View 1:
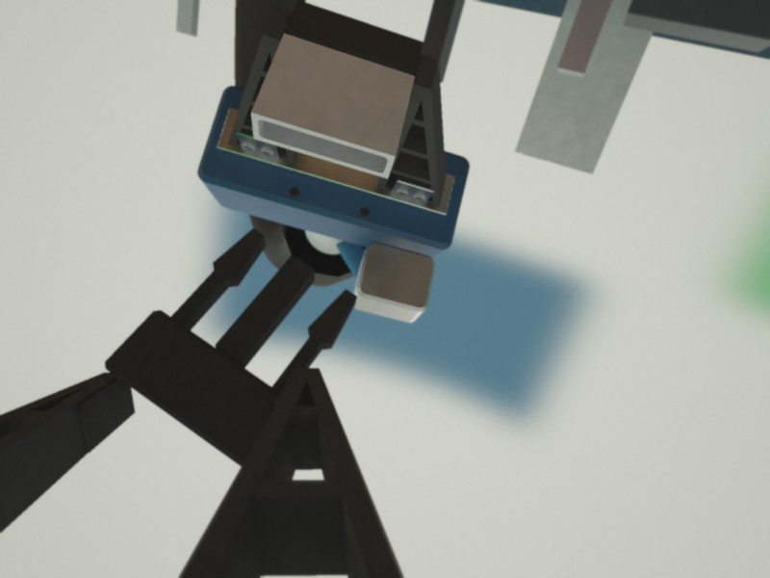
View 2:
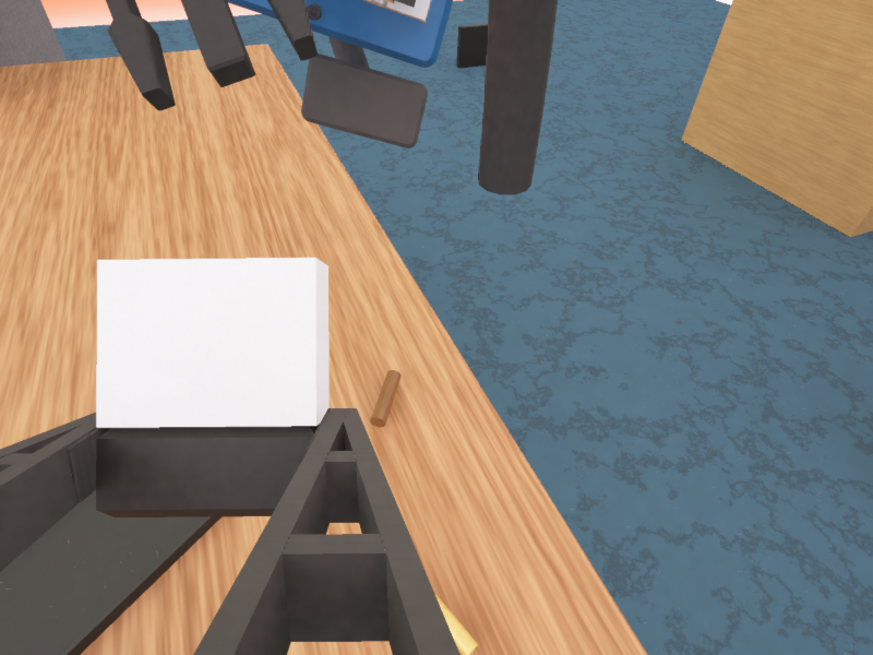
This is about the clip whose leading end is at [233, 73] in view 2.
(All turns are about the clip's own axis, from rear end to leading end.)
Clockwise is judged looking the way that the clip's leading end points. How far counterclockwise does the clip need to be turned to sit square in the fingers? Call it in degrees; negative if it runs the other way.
12
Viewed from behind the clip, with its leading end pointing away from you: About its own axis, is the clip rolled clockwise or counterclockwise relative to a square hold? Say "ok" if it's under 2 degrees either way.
clockwise
